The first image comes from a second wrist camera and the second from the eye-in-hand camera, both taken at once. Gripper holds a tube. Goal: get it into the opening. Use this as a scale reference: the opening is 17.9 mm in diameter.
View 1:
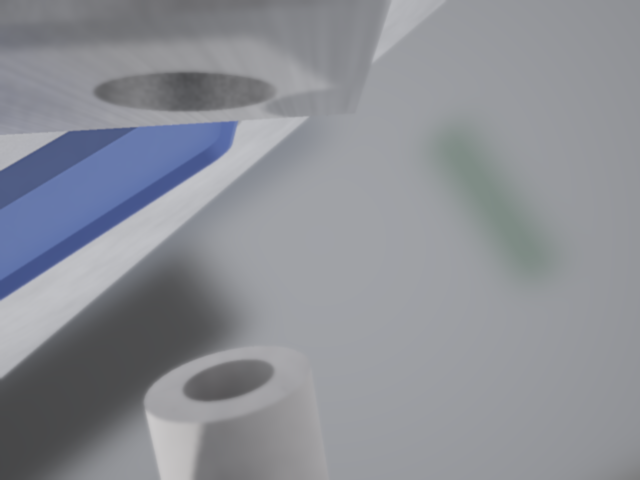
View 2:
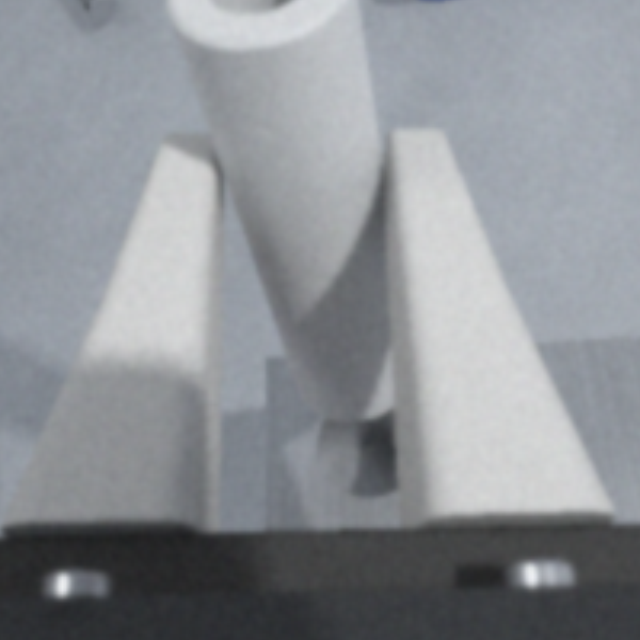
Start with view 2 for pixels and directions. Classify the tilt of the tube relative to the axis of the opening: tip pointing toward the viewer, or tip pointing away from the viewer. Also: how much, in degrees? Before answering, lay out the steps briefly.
Tip at (353, 365)
50 mm back along its center line: (296, 135)
If it were straight, that would be at (339, 170)
The difference has a component of 39.2 px away from the viewer
At about 7.56 px/mm, that's 39.2 / 7.56 = 5.2 mm
Its tail end leans asin(5.2 / 50) = 6° that way, so its tip points toward the viewer
Answer: 6 degrees toward

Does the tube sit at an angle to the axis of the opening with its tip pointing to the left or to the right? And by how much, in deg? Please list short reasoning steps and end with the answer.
Tip at (353, 365)
50 mm back along its center line: (296, 135)
If it were straight, that would be at (339, 170)
The difference has a component of 42.1 px to the left
At about 9.34 px/mm, that's 42.1 / 9.34 = 4.5 mm
Its tail end leans asin(4.5 / 50) = 5° that way, so its tip points to the right
Answer: 5 degrees right

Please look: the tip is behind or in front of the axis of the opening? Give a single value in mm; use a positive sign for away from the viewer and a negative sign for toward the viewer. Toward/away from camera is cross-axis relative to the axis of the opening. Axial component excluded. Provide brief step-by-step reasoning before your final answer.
View 2: tip at (353, 365), opening at (368, 444)
View 1: tip at (229, 378), opening at (189, 94)
Let g be the gap along the axis, d the offset away from view 2's camera, and s the offset to the right in view 2
s ≈ -1.7 mm
In view 2 it looks 11.1 mm out along the axis: 0.33 g + 0.94 d + 0.01 s = 11.1
In view 1 it looks 29.3 mm out along the axis: 0.98 g + 0.2 d + 0.05 s = 29.3
Solving: g = 29.7 mm, d = 1.4 mm
Answer: 1.4
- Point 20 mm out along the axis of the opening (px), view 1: (203, 291)
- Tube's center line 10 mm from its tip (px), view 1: (245, 462)
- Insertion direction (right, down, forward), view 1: [-0.06, -1.00, -0.07]
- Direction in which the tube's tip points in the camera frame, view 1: [-0.15, -0.97, -0.17]
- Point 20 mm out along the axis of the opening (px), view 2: (366, 399)
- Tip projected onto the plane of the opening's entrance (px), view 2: (358, 437)
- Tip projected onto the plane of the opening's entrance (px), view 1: (208, 96)
